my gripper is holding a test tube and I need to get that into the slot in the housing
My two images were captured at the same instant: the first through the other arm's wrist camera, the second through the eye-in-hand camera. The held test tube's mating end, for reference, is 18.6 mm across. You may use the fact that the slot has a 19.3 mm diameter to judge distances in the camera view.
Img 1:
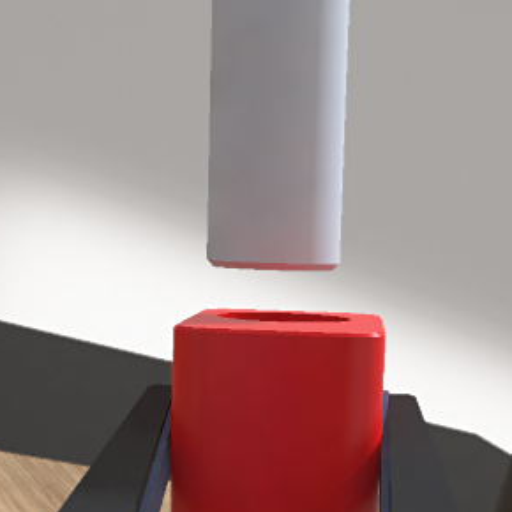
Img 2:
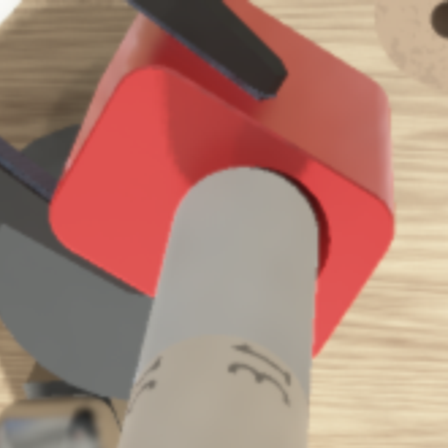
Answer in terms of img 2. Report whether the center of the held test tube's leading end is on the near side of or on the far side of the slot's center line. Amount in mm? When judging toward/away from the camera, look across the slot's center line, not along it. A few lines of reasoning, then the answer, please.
Img 2: leading end at (244, 237), slot at (256, 239)
Img 1: leading end at (272, 268), slot at (284, 317)
Let g be the gap along the axis, d the offset away from img 2's camera, and s the offset to the right in img 2
s ≈ -1.5 mm
In img 2 it looks -0.1 mm out along the axis: 0.33 g + 0.94 d + 0.01 s = -0.1
In img 1 it looks 6.8 mm out along the axis: 1.0 g + 0.02 d + 0.06 s = 6.8
Solving: g = 6.9 mm, d = -2.5 mm
Final answer: 2.5 mm to the near side
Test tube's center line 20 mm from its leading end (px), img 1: (277, 122)
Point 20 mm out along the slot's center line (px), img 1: (288, 174)
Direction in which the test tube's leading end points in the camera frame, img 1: [-0.03, 0.99, 0.17]
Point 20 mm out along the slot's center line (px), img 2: (249, 294)
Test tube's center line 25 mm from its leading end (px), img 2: (234, 309)
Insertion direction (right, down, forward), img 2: [0.04, -0.52, 0.85]
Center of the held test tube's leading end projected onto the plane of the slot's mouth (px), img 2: (247, 219)
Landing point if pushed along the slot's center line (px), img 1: (271, 317)
